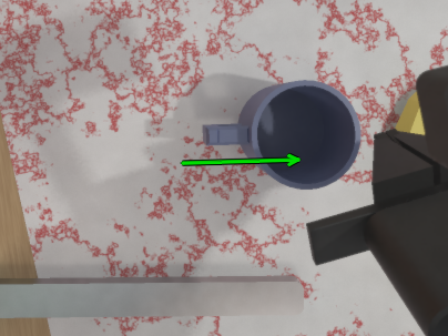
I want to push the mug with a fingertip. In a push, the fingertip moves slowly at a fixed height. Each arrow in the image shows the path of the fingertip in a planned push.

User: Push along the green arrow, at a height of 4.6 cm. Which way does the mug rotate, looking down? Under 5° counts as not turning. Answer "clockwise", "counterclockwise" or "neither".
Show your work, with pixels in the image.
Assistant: The push goes from [183, 163] to [297, 159].
In the image, it goes mostly right.
The center of mass is at [282, 131].
The push's line passes below the center of mass.
Pushing right, below the center of mass, turns it counterclockwise.
Answer: counterclockwise
